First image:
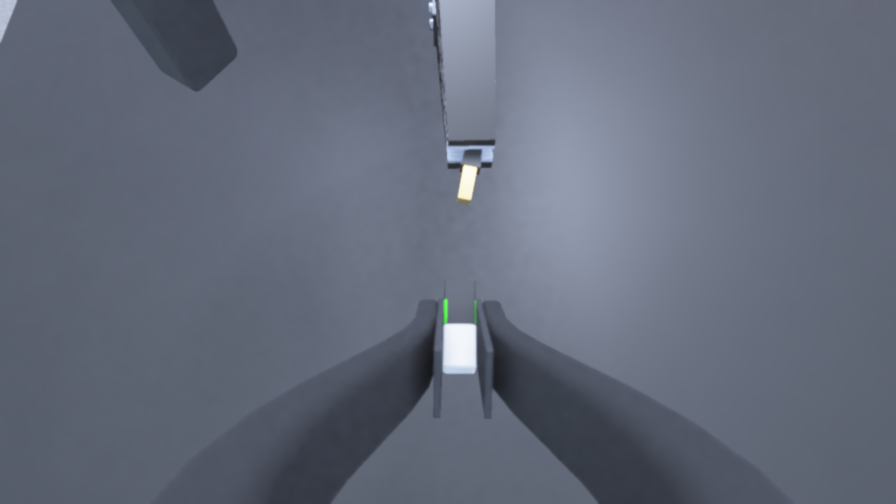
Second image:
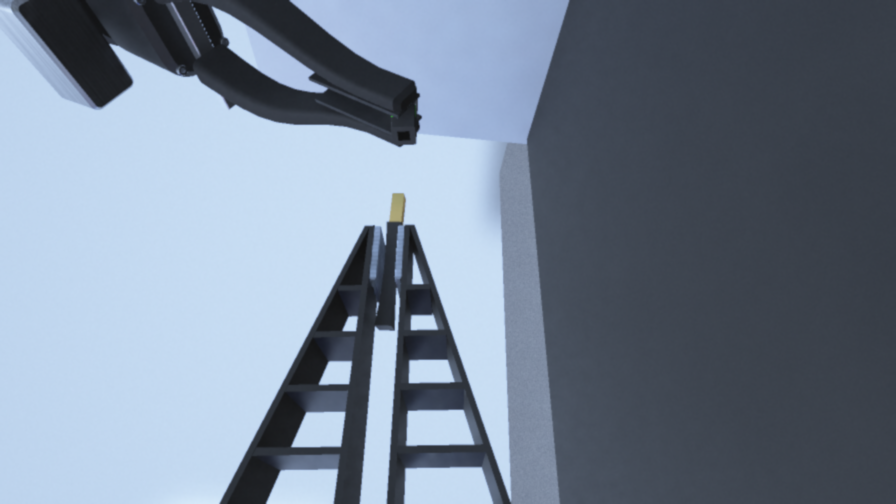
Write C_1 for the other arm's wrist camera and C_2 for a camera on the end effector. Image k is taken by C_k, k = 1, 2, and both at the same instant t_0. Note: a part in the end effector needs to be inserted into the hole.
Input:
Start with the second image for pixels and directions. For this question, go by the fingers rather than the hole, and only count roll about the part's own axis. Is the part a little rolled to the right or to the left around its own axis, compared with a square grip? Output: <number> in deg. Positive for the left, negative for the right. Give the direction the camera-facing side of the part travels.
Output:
3

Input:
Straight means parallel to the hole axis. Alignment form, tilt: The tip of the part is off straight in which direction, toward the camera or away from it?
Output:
The tip is off straight by 10° toward the camera.

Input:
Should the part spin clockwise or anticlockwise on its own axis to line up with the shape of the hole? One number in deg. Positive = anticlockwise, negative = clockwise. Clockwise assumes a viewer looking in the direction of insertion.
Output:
-3

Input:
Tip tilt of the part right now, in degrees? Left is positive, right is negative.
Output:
-2°

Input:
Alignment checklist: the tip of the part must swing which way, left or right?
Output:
left

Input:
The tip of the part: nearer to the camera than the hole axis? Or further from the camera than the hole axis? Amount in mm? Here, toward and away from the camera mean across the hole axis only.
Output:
Further, 1.2 mm

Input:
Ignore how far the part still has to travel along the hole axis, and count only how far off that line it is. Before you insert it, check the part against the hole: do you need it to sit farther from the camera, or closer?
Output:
Closer
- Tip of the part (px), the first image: [463, 201]
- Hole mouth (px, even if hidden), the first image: [459, 286]
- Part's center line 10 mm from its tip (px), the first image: [469, 173]
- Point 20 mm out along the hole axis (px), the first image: [460, 224]
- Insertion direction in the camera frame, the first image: [-0.02, 0.91, -0.42]
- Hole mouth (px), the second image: [403, 136]
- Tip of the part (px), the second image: [399, 196]
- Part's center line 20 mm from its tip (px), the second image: [393, 250]
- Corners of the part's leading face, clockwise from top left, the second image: [392, 192], [404, 192], [406, 199], [394, 198]
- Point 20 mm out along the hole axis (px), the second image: [401, 176]
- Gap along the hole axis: 27.7 mm
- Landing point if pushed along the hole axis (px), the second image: [402, 138]
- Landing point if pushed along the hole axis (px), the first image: [463, 285]

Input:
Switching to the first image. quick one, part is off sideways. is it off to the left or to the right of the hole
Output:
to the right

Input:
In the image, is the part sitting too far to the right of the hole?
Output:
Yes
